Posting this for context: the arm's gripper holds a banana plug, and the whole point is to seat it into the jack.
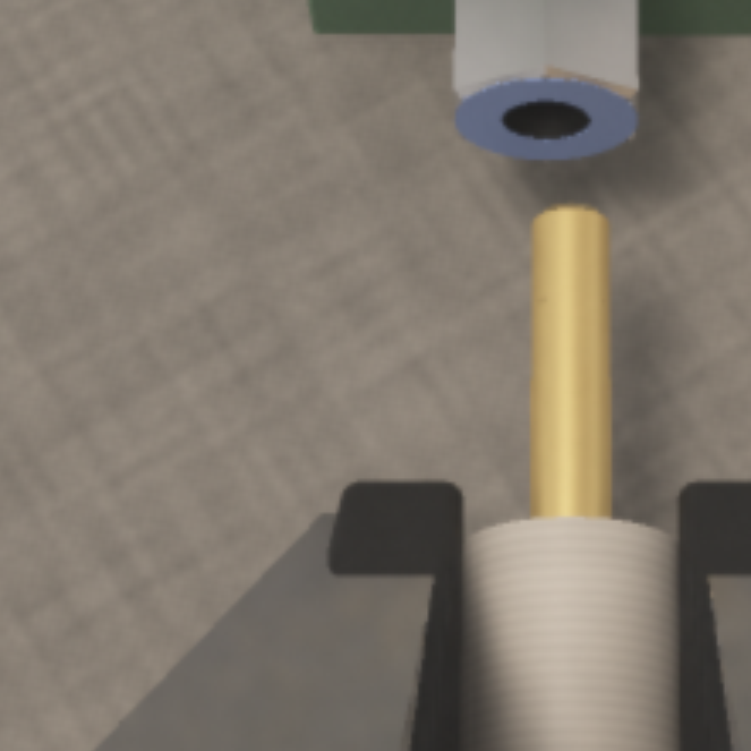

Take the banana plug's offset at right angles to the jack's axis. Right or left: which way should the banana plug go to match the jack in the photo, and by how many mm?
Left, 1.3 mm

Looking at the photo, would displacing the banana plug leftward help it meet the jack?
Yes

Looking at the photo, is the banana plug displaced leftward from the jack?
No

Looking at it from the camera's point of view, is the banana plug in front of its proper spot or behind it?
front
